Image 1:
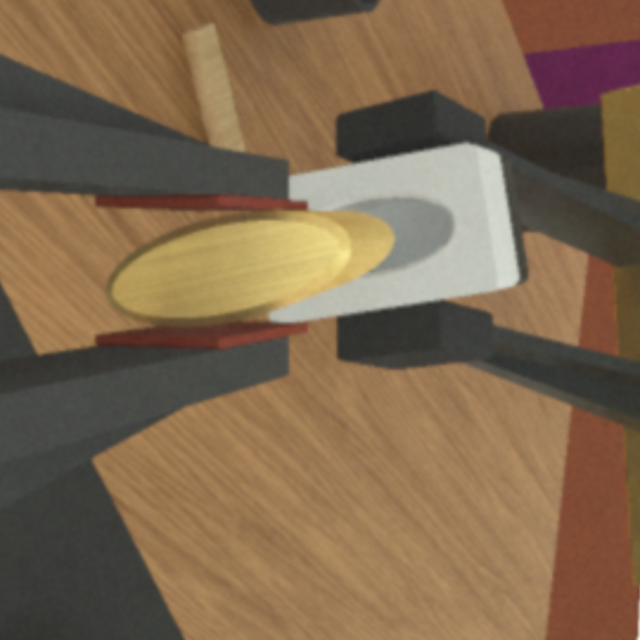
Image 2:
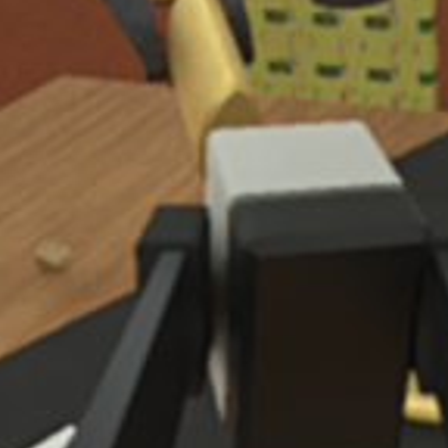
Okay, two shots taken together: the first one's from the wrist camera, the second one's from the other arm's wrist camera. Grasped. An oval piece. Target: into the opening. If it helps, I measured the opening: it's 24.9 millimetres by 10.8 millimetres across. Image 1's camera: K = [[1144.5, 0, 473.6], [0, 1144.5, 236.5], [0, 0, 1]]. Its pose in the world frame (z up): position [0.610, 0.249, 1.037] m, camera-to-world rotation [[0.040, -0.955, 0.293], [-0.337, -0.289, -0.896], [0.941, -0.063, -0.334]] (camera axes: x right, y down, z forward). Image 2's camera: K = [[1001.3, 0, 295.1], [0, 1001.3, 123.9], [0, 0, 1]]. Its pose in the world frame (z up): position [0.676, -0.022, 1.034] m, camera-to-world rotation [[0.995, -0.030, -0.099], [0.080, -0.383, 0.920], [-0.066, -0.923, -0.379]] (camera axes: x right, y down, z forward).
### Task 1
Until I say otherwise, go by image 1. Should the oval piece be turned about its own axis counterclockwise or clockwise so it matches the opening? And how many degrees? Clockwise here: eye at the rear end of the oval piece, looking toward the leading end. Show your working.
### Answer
Across its leading end, its midline runs from (293, 223) to (307, 286)
Matched to the opening, that would run from (295, 223) to (306, 287)
So it's rolled about 3° counterclockwise
So: Clockwise, 3°
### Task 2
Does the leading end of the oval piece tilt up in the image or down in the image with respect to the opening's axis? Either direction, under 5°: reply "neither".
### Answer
neither
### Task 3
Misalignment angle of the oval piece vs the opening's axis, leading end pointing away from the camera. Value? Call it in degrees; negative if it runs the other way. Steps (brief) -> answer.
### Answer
If it were straight, the oval piece would be seen about 22° from end-on
It's seen about 12° from end-on
Its rear end leans 22 - 12 = 10° towards the camera, so its leading end points away from the camera
So: +10
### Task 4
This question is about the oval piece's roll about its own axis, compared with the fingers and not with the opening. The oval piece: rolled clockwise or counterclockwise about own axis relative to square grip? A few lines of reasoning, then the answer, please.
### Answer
Across its leading end, its midline runs from (293, 223) to (307, 286)
Square in the fingers, that would run from (300, 222) to (300, 287)
So it's rolled about 12° counterclockwise
So: Counterclockwise
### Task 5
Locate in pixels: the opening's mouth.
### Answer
(371, 235)
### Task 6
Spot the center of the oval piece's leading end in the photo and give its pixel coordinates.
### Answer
(300, 255)
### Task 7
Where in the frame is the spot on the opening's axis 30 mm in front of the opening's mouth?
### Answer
(294, 236)
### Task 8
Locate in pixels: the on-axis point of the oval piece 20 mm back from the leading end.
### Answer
(262, 262)
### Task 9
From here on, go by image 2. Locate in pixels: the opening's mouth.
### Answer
(282, 239)
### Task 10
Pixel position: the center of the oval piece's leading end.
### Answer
(230, 145)
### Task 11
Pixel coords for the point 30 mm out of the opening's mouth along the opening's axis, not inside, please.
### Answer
(243, 138)
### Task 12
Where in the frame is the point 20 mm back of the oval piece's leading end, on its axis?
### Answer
(207, 77)
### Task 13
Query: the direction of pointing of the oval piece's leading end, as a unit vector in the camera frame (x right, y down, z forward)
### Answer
[0.26, 0.60, -0.76]
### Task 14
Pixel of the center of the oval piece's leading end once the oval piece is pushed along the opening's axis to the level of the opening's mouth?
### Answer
(265, 241)
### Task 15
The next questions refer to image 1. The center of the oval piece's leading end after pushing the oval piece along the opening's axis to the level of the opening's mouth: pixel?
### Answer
(371, 251)
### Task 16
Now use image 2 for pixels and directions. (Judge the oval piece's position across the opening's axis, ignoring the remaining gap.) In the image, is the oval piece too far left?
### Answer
Yes
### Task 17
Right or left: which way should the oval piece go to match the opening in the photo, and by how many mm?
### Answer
Right, 2.3 mm
